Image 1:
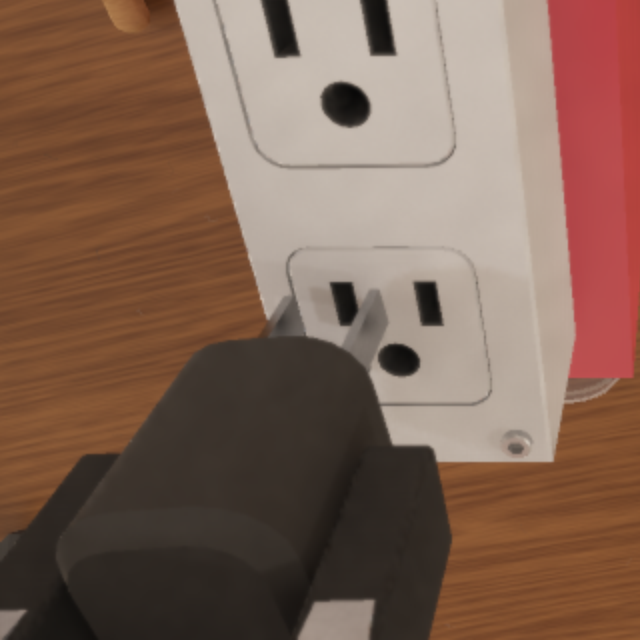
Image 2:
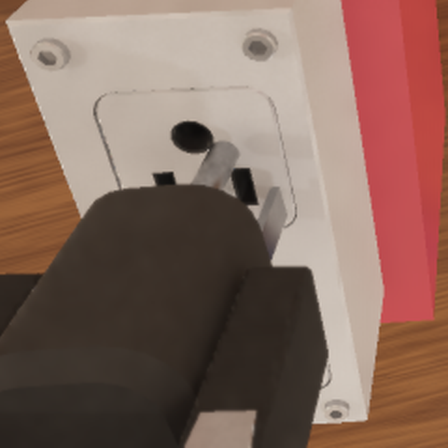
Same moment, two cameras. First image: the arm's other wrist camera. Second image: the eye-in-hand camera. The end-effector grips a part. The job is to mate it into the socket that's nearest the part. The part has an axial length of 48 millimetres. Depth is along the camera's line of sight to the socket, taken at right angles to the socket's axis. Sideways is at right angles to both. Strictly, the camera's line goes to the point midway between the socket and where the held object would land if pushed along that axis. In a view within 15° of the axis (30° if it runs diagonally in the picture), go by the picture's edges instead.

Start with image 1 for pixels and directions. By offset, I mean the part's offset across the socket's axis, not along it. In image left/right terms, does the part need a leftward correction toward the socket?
No

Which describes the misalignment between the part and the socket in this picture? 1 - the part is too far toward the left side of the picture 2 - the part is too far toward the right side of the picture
1

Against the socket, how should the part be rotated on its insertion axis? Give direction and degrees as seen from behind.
Clockwise 3°

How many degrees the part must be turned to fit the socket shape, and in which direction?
3° clockwise

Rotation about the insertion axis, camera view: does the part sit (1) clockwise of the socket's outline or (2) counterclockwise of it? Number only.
2

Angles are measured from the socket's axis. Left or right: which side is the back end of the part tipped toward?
Right

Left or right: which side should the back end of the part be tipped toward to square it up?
Left
